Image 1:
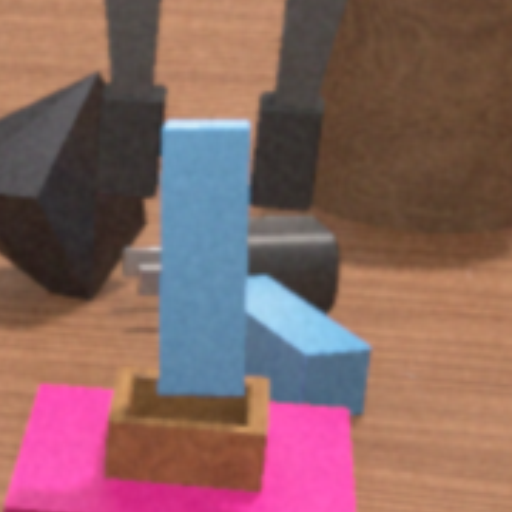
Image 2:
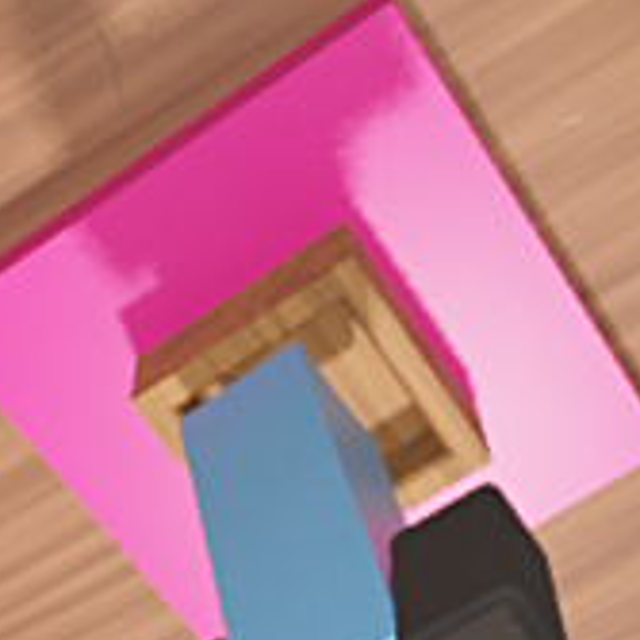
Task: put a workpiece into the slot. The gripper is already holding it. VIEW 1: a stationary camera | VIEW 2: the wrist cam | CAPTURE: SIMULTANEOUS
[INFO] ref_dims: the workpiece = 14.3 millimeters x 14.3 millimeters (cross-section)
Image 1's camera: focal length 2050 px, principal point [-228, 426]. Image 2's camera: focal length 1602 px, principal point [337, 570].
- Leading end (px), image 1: [202, 388]
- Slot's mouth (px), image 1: [190, 399]
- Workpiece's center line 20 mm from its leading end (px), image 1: [204, 273]
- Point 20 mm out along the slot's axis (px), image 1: [199, 291]
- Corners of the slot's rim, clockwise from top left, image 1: [135, 374], [249, 383], [247, 425], [128, 415]
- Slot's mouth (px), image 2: [314, 432]
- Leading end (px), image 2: [276, 428]
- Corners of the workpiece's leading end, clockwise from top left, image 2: [176, 420], [295, 338], [372, 436], [258, 512]
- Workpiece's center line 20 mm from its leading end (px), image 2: [313, 544]
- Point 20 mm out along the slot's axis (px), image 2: [322, 529]
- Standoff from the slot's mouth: 4 mm
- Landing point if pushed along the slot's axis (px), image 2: [275, 411]
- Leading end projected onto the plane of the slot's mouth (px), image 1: [200, 408]
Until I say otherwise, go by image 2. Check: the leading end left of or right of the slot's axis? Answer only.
Left
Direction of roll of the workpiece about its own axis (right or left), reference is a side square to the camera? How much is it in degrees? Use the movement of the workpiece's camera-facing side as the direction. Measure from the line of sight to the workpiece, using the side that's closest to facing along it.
19° left
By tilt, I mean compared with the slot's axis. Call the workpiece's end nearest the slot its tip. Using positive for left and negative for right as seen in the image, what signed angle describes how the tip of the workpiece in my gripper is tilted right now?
8°
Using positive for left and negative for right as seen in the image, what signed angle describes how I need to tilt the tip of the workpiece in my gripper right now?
-8°
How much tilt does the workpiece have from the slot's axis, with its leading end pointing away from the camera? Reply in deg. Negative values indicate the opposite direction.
-6
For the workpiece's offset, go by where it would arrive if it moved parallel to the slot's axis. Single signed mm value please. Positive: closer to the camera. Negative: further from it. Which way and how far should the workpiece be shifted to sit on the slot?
-3
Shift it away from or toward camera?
Away
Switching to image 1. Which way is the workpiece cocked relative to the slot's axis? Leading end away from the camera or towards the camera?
Towards
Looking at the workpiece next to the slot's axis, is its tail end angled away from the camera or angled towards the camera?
Away
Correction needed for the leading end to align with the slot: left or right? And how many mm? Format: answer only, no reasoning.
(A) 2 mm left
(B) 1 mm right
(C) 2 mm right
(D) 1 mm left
A
